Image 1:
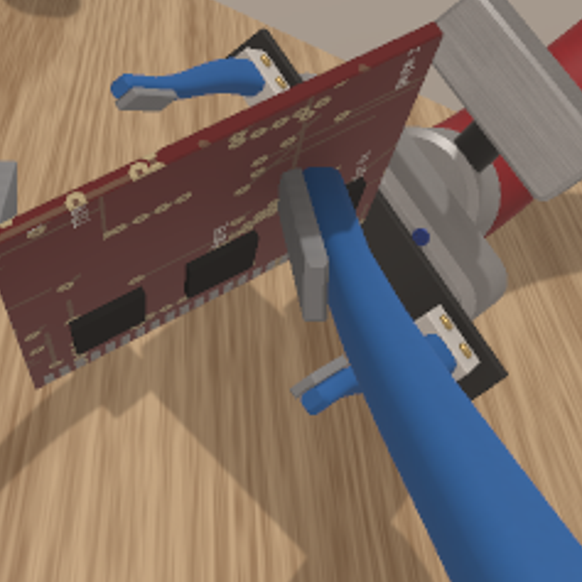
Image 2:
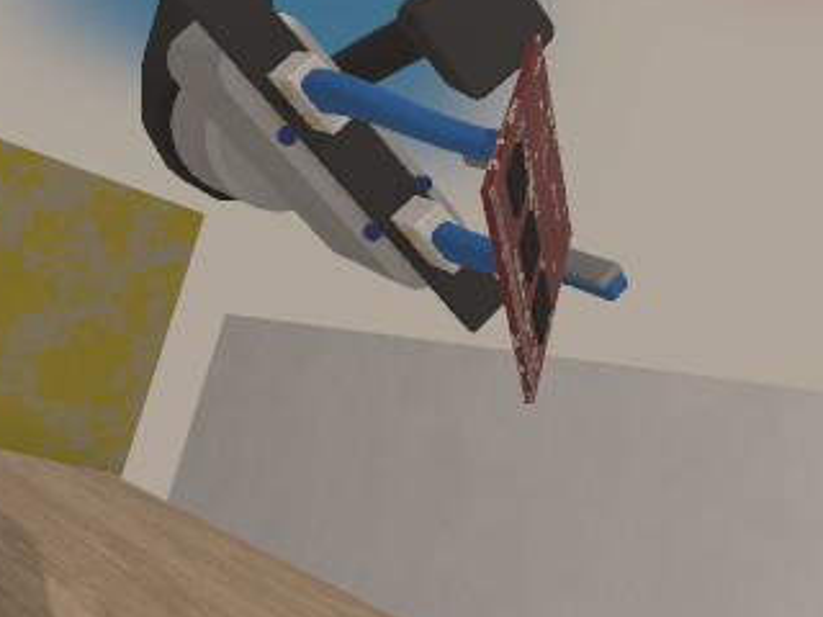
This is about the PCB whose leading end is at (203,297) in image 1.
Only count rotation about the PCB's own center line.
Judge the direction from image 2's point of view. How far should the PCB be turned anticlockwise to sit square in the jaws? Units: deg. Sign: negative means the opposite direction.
26
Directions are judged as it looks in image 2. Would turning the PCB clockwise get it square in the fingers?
No
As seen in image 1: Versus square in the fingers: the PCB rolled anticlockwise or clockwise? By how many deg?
Anticlockwise, 26 deg
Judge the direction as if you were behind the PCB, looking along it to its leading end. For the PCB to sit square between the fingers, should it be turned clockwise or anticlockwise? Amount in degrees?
Clockwise, 26 deg
